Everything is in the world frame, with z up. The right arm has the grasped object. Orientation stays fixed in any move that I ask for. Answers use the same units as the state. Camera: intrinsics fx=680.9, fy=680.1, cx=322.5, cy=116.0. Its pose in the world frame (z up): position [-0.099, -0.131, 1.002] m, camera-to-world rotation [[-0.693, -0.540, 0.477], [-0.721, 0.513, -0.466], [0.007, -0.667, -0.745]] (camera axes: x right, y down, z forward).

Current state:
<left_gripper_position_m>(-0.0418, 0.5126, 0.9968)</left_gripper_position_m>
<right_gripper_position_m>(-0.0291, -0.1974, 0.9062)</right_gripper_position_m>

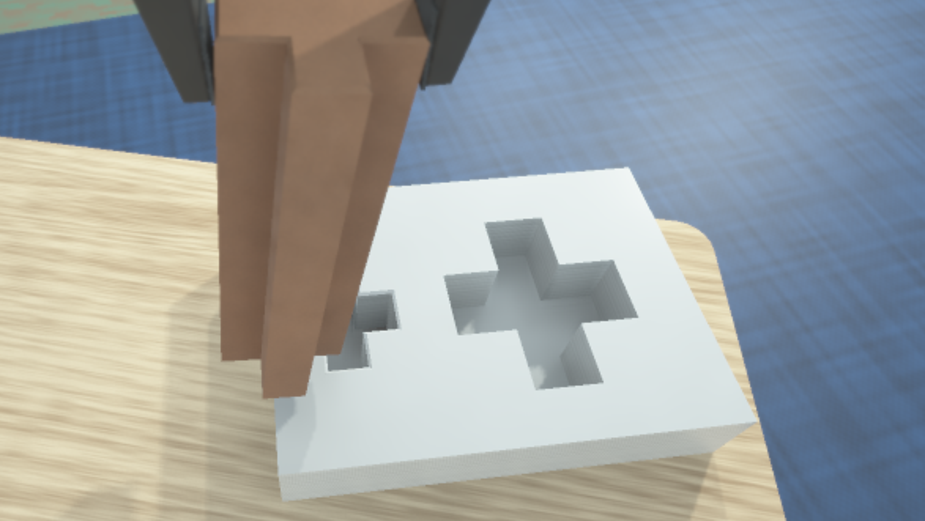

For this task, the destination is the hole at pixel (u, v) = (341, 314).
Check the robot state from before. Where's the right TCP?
(-0.0291, -0.1974, 0.9062)
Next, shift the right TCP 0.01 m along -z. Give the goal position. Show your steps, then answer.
Now at (-0.0291, -0.1974, 0.9062)
Move by (0.0000, 0.0000, -0.0100)
x: -0.0291 + 0.0000 = -0.0291
y: -0.1974 + 0.0000 = -0.1974
z: 0.9062 - 0.0100 = 0.8962
Answer: (-0.0291, -0.1974, 0.8962)
